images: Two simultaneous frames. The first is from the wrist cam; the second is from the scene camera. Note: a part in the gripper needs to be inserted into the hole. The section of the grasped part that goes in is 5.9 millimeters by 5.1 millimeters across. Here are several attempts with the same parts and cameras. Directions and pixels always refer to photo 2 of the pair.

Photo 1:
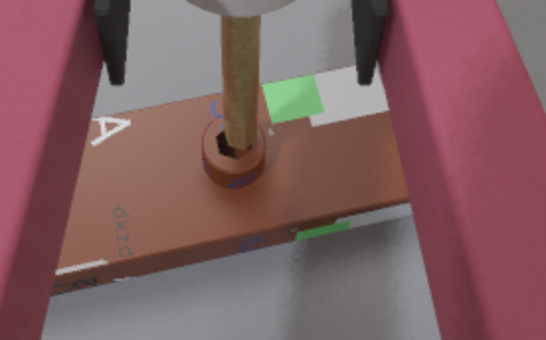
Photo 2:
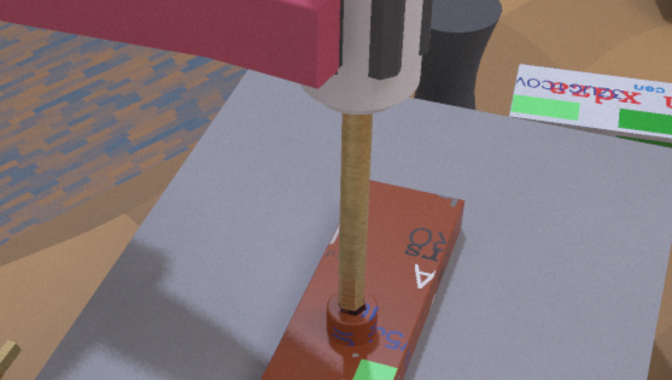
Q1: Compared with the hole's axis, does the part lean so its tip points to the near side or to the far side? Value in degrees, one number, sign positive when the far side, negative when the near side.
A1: 0
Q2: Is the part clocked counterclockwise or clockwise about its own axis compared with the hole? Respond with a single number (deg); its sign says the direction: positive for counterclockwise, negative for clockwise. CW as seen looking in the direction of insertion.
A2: 3
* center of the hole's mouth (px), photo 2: (352, 305)
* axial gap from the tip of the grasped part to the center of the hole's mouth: 2 mm

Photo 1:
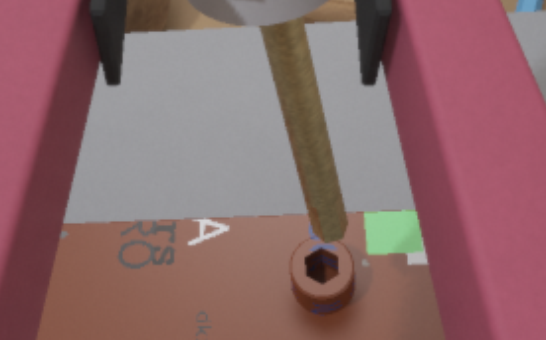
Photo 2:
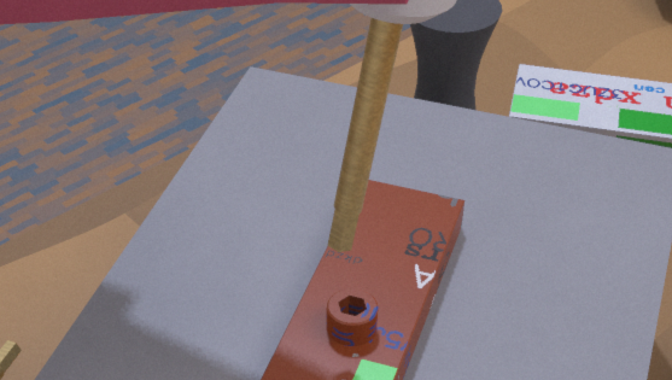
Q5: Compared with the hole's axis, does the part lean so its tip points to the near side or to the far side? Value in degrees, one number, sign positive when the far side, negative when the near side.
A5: -3
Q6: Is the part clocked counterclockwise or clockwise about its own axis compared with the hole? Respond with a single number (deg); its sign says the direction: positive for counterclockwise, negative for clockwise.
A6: -19
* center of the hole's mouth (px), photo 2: (352, 305)
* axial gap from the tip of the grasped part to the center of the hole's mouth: 19 mm
